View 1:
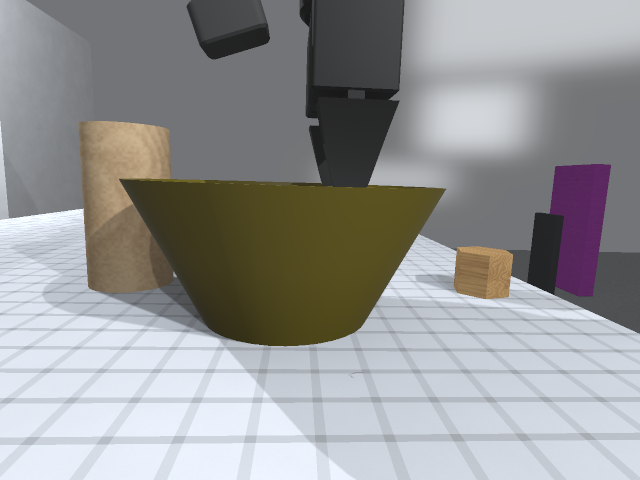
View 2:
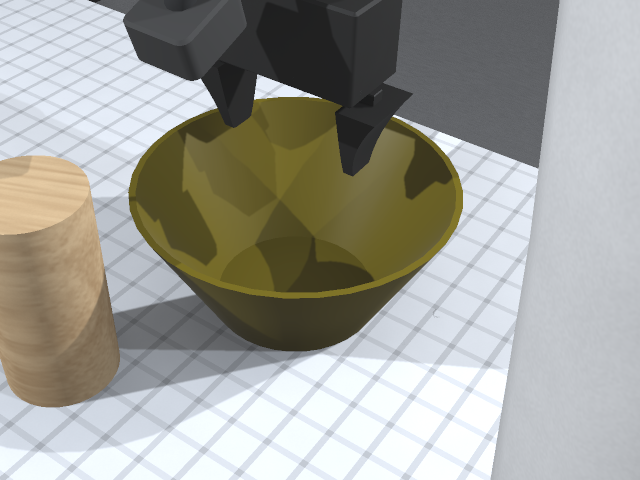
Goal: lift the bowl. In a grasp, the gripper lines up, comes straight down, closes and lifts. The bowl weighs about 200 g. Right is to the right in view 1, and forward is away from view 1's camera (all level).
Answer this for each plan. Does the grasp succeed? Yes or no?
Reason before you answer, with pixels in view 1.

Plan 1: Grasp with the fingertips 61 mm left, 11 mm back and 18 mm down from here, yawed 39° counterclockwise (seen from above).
Open fingertips: [208, 211] and [272, 222]
Their height above the table: 53 mm
Way in: a finger hits the bowl at [192, 187].
Answer: No
